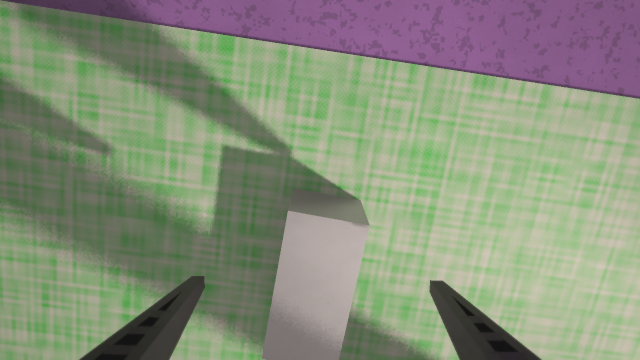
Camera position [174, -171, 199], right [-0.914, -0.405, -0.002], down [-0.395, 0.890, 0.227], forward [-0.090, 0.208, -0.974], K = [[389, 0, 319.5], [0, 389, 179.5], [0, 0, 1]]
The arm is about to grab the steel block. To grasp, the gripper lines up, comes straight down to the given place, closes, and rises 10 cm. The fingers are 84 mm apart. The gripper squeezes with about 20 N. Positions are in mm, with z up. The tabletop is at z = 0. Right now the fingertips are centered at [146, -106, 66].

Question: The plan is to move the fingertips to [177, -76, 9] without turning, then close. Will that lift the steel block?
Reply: No.

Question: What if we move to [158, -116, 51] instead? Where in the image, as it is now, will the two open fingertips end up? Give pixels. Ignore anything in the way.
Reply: [195, 231] and [404, 235]

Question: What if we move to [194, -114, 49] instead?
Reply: [112, 201] and [322, 205]

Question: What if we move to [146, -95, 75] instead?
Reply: [187, 318] and [423, 322]

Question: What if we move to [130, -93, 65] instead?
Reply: [235, 322] and [452, 326]

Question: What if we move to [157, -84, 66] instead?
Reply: [160, 319] and [380, 323]
